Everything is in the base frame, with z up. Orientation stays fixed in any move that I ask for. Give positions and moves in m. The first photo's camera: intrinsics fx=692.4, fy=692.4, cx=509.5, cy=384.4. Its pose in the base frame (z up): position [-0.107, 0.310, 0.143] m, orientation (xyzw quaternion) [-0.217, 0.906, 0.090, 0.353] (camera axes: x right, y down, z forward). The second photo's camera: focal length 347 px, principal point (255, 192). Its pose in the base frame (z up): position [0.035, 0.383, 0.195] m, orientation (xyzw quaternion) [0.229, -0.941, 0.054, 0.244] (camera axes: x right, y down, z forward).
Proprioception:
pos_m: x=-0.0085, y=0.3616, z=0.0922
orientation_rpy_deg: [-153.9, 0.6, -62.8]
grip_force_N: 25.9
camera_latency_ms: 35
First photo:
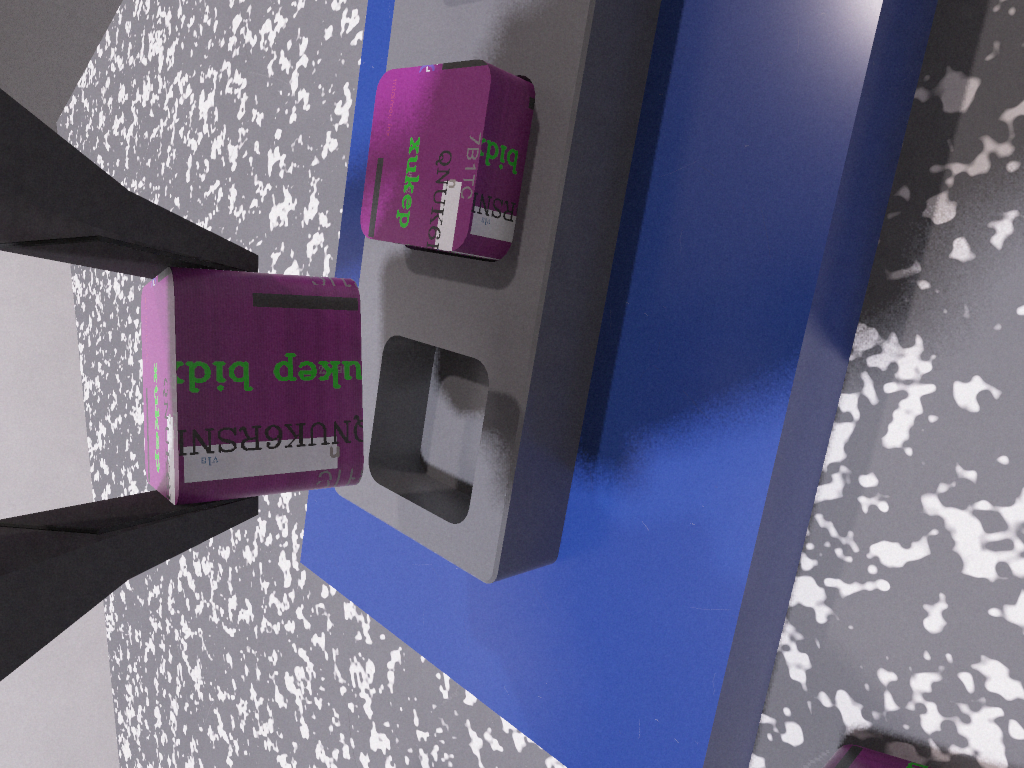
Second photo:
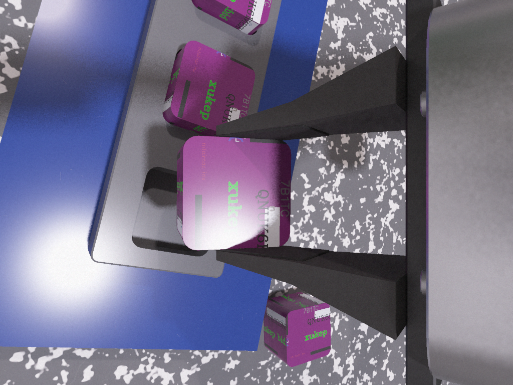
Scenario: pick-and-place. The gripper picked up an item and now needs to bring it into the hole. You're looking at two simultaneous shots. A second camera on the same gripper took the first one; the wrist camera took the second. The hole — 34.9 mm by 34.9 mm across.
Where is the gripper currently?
x=-0.0085, y=0.3616, z=0.0922
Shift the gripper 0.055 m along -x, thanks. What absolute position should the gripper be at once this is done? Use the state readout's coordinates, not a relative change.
x=-0.0635, y=0.3616, z=0.0922
